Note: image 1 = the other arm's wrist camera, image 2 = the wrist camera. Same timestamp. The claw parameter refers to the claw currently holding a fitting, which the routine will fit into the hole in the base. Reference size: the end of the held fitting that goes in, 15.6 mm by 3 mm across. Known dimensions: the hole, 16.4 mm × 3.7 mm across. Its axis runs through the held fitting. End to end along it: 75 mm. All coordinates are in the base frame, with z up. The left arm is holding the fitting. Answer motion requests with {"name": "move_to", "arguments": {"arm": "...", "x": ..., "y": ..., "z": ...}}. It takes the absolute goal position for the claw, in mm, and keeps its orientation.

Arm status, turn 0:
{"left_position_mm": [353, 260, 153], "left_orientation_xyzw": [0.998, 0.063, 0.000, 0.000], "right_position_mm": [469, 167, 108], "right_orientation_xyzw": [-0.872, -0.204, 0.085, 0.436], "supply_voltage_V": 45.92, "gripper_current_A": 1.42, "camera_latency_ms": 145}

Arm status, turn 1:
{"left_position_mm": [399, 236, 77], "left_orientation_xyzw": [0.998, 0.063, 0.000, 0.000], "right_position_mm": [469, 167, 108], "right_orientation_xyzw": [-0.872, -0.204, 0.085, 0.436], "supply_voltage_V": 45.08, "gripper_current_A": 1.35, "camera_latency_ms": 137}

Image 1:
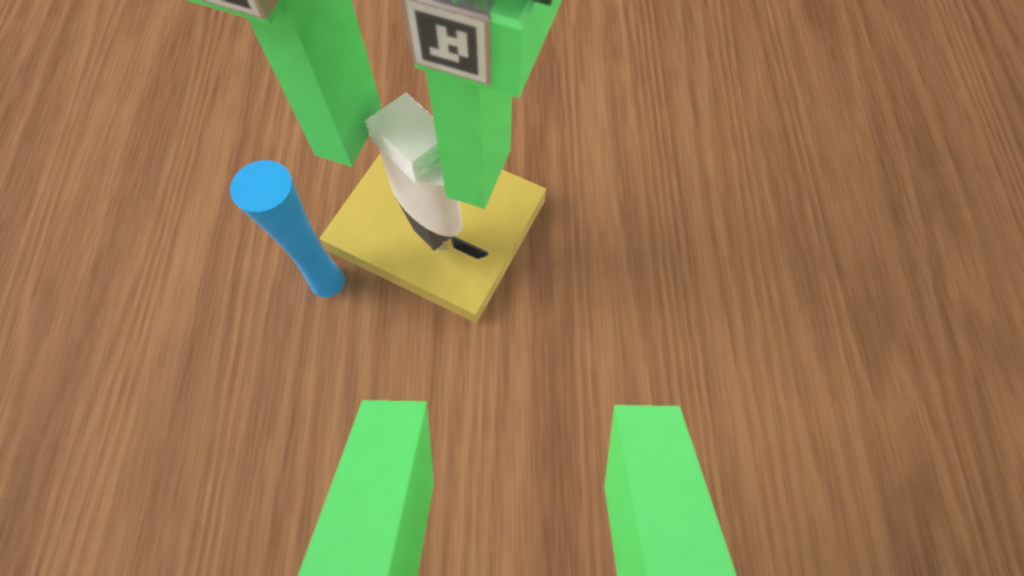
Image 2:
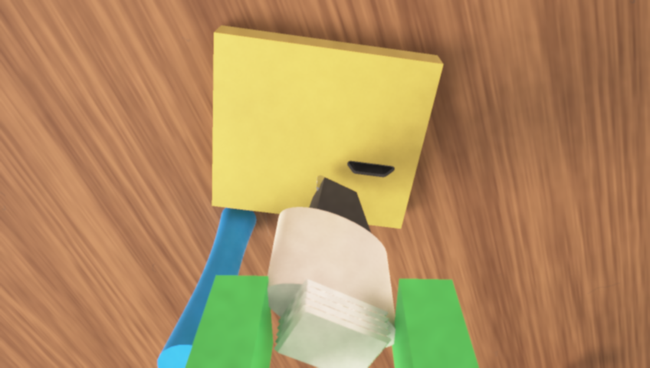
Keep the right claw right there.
{"name": "move_to", "arguments": {"arm": "right", "x": 469, "y": 167, "z": 108}}
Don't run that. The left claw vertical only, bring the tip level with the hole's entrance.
{"name": "move_to", "arguments": {"arm": "left", "x": 399, "y": 236, "z": 72}}
